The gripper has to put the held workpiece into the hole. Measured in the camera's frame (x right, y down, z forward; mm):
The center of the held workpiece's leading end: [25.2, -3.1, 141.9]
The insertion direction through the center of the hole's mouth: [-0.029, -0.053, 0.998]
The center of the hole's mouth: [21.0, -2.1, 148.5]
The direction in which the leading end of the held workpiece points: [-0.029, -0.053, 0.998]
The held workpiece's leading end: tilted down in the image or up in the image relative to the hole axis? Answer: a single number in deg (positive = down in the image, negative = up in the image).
0.0
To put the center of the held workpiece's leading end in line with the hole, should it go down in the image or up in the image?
down
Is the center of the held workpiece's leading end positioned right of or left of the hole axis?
right
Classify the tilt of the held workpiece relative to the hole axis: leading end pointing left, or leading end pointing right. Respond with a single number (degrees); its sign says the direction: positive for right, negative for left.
0.0
